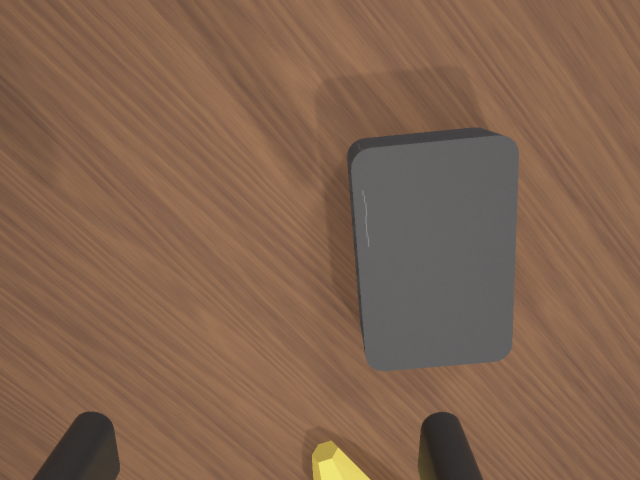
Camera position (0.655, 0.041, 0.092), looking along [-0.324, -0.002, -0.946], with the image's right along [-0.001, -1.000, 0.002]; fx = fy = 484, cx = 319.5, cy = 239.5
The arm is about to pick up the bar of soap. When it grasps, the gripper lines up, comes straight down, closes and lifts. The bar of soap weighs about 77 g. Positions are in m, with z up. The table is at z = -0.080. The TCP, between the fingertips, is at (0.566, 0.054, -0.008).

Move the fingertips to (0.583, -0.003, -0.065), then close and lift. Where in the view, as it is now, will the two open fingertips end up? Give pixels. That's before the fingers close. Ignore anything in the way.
(336, 286) and (550, 287)

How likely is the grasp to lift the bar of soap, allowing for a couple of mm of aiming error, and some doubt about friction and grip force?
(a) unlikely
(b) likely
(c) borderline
b
